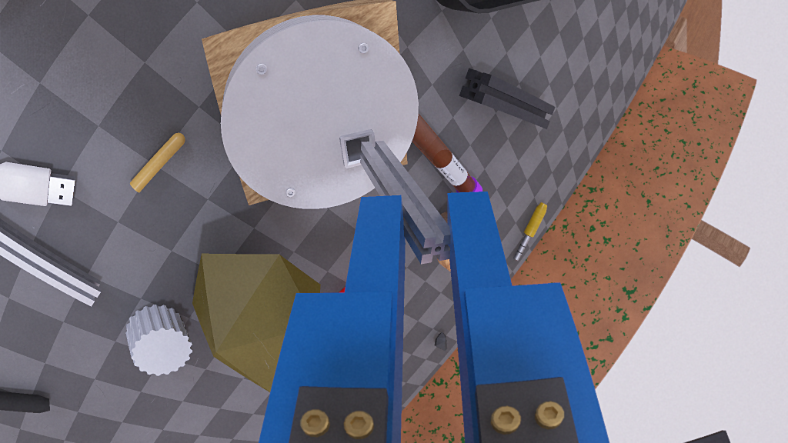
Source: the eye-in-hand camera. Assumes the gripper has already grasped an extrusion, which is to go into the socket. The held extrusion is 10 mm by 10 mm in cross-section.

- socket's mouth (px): (359, 150)
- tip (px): (371, 151)
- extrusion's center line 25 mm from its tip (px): (390, 178)
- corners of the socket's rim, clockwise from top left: (346, 142), (369, 136), (372, 157), (349, 163)
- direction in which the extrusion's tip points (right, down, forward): [-0.35, -0.55, 0.76]
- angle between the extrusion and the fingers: 21.5°
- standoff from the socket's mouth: 4 mm
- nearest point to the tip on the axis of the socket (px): (361, 153)
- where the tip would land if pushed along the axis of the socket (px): (369, 147)

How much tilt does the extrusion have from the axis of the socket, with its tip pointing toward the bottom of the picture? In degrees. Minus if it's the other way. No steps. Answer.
0.0

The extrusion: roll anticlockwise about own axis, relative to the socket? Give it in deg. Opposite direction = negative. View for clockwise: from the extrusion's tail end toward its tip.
-10.1

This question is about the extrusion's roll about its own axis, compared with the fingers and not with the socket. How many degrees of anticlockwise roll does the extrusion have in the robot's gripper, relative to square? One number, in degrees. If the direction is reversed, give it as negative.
-10.4

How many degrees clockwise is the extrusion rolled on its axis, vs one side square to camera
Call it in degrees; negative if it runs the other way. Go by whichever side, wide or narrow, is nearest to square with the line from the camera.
34.1
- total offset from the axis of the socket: 5 mm
